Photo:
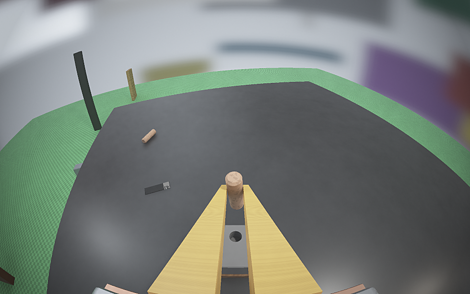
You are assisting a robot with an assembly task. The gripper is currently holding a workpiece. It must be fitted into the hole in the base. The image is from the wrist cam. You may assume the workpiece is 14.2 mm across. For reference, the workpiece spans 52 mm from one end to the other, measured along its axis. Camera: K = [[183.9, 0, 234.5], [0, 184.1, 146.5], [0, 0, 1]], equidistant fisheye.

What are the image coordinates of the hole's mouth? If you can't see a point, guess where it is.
(235, 236)
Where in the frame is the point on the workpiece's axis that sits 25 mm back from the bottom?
(235, 193)
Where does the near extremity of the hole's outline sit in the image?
(235, 241)
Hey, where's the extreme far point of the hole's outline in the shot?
(235, 231)
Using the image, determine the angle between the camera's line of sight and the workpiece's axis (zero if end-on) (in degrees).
25.1
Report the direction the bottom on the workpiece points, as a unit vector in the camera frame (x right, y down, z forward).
[0.06, 0.68, 0.73]
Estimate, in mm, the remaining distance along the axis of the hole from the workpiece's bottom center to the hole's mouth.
Hard to tell at this size: roughly 31 to 54 mm. A closer look would settle it.
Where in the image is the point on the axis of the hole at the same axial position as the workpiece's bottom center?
(235, 217)
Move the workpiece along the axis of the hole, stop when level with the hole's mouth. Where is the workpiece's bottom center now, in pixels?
(237, 224)
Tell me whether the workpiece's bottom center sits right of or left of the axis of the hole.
Right
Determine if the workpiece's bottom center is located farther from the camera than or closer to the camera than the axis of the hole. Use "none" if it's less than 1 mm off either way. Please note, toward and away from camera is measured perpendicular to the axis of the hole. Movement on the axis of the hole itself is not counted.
Farther
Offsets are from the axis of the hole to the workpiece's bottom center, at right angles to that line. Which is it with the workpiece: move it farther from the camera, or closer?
Move it closer to the camera, 17.2 mm.
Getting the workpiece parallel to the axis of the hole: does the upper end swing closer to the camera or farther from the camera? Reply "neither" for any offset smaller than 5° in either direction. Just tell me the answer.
Farther
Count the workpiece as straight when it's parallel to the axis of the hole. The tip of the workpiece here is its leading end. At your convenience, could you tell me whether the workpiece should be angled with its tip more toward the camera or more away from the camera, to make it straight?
Toward
